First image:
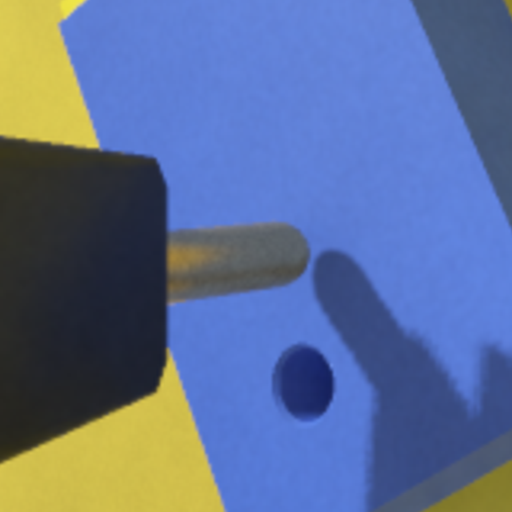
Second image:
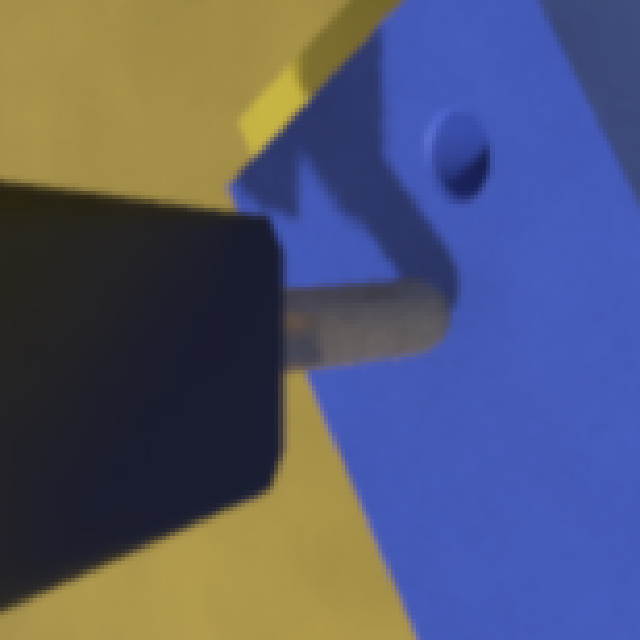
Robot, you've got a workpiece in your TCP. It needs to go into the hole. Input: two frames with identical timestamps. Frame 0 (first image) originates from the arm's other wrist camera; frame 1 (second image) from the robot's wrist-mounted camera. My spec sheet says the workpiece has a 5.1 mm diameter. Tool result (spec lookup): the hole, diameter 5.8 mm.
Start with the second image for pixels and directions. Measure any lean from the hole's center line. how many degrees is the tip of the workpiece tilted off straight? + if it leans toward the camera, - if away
-3.0°
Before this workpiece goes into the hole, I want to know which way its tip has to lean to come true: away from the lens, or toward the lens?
Toward the lens
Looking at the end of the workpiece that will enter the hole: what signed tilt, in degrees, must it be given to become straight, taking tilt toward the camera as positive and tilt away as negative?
3.0°
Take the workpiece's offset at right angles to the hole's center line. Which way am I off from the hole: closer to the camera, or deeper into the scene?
Deeper into the scene.
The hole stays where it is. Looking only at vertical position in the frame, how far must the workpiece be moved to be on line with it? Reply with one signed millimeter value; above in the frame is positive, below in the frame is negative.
+10.4 mm
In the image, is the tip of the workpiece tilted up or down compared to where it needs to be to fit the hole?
down
